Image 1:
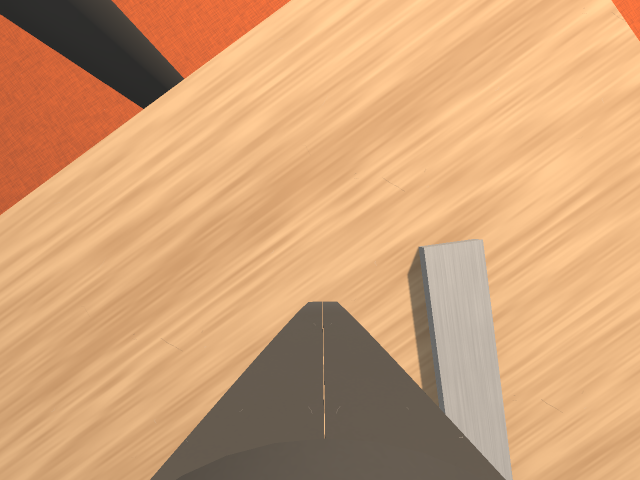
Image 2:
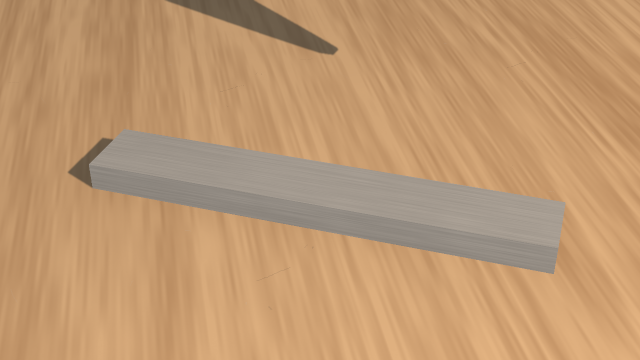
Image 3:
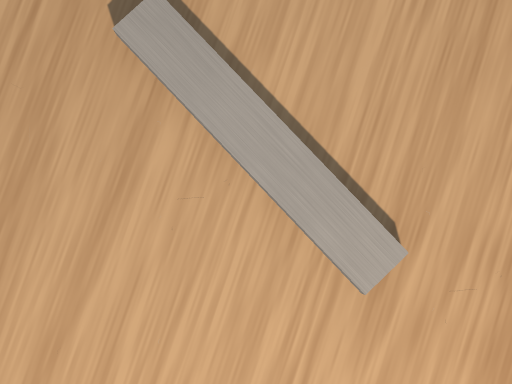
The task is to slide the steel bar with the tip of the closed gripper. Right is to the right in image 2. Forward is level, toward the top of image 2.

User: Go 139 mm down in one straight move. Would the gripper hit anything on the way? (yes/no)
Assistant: yes
